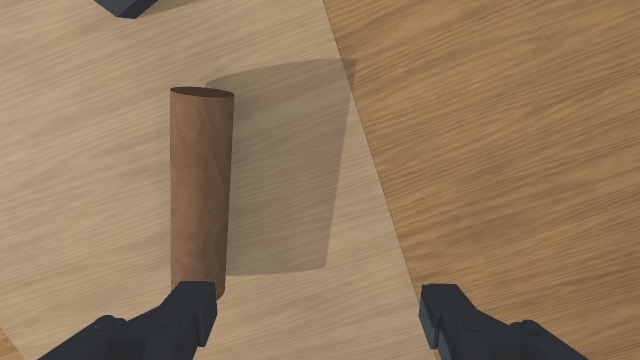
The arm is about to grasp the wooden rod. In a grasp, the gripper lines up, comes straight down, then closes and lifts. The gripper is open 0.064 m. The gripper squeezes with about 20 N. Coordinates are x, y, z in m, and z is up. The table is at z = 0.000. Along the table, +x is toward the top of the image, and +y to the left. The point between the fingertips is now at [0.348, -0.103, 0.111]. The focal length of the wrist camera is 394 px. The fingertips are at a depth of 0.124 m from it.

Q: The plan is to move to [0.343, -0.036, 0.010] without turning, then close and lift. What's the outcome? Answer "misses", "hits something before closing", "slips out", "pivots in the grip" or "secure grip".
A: secure grip
